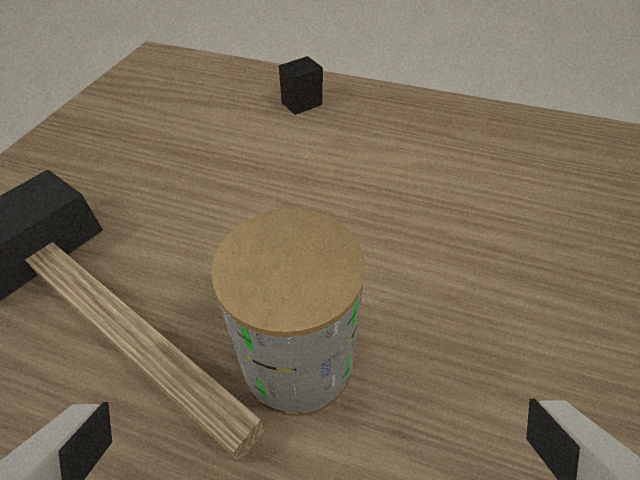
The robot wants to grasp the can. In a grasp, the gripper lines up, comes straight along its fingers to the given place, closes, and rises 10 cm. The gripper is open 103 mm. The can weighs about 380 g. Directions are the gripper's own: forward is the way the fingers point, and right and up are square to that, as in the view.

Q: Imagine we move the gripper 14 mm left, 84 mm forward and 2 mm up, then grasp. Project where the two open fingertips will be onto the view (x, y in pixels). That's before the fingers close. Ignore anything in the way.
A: (170, 305) and (403, 304)

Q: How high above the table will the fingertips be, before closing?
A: 112 mm

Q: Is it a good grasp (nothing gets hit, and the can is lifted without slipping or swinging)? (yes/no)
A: no
